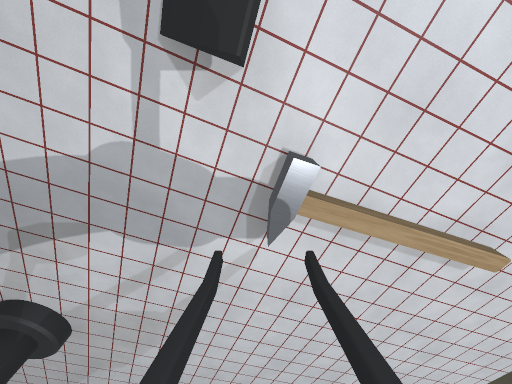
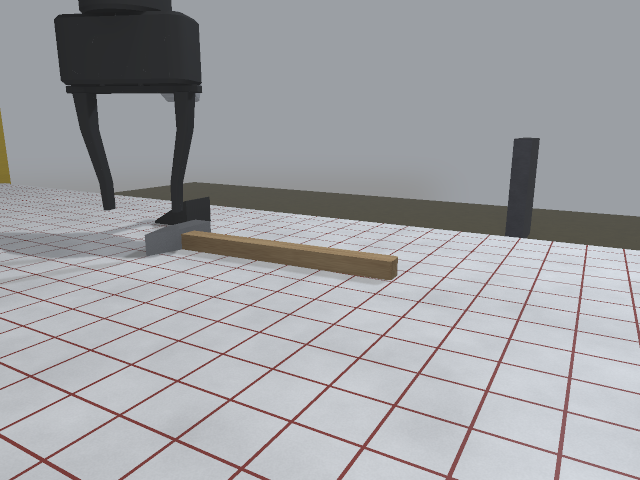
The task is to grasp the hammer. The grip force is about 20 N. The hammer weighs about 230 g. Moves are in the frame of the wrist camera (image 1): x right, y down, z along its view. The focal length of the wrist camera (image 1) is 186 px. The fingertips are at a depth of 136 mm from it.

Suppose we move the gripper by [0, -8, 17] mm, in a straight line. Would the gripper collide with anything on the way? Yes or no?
No
